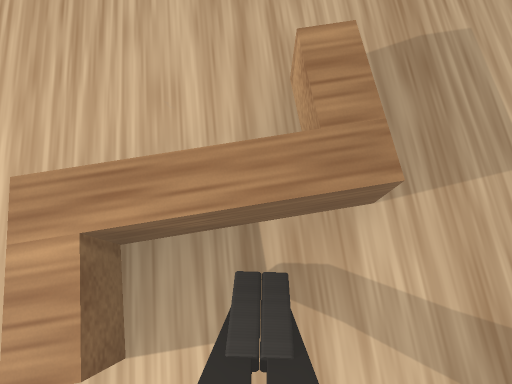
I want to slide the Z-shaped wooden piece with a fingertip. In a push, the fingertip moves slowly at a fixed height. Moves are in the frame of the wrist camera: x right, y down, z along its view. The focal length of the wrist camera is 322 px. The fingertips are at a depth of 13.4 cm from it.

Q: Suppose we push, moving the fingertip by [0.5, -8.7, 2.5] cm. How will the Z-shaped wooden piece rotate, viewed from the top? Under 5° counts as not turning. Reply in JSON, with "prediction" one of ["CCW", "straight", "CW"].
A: {"prediction": "CCW"}
